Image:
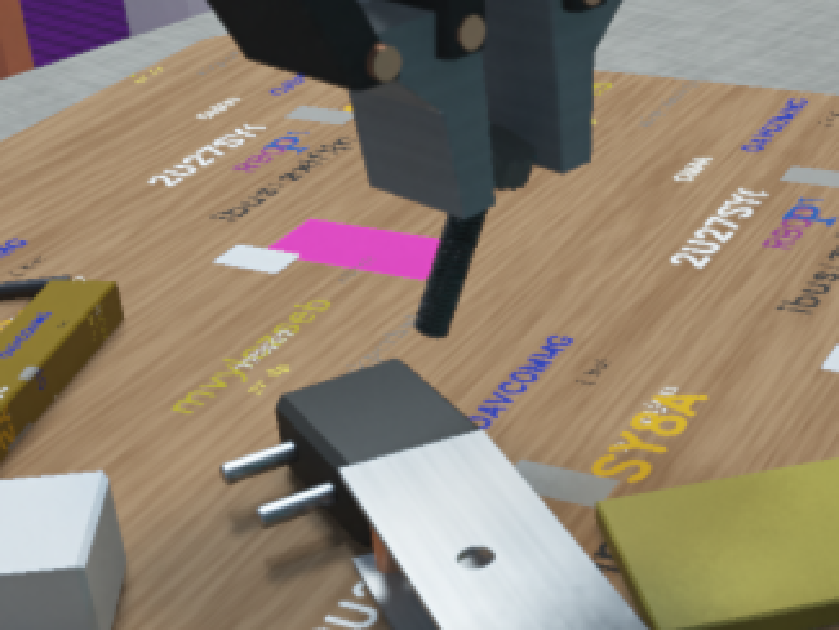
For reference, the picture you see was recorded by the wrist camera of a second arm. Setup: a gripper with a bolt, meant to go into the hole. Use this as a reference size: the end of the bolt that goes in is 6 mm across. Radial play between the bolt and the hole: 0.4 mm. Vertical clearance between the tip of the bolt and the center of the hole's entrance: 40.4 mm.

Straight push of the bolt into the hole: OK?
Not yet. Swing the bolt's rear end 21° to the left and 2° further from the camera, pivoting on its bottom. Move the bolt 3.5 mm to the right and 5.4 mm nearer to the camera. Then guide it straight in.

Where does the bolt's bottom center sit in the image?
(430, 329)

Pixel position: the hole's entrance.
(475, 557)

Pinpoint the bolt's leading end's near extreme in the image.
(431, 338)

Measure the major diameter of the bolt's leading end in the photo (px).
37

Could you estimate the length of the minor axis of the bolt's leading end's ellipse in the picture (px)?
17

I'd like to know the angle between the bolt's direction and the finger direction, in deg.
21

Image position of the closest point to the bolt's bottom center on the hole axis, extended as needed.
(454, 343)

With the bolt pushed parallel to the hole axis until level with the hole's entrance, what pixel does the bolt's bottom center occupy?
(453, 541)

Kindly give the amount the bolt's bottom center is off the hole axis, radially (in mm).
6.5
